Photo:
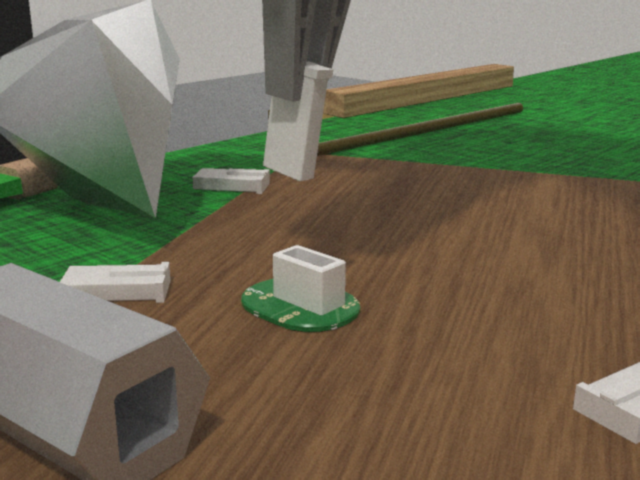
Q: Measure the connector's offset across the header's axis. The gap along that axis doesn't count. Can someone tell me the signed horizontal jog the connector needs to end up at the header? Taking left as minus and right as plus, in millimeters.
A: +5.1 mm
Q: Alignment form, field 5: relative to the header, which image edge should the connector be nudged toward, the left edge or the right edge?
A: Right edge
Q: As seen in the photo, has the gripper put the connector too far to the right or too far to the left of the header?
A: It has put it too far to the left.
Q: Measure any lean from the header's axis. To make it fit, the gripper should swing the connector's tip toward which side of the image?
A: Right
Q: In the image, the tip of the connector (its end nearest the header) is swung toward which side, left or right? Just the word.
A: left
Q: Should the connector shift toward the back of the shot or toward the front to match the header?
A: Toward the front
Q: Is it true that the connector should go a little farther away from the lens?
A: No
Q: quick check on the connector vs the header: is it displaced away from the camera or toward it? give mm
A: away from the camera, 2.7 mm
